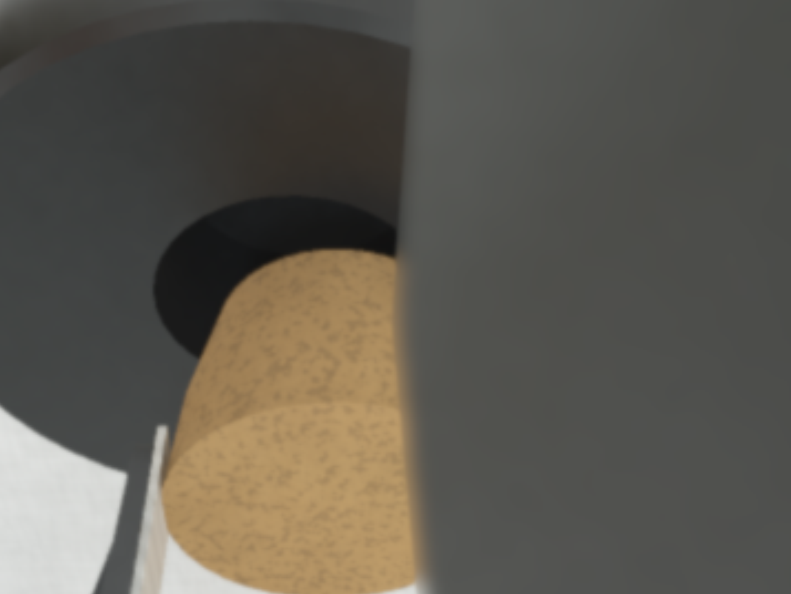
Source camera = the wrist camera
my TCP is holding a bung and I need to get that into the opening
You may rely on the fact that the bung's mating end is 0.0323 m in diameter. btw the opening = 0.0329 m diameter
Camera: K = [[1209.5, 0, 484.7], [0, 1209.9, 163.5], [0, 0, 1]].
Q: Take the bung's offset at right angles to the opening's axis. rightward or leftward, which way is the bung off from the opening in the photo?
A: rightward
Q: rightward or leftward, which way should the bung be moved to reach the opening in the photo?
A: leftward
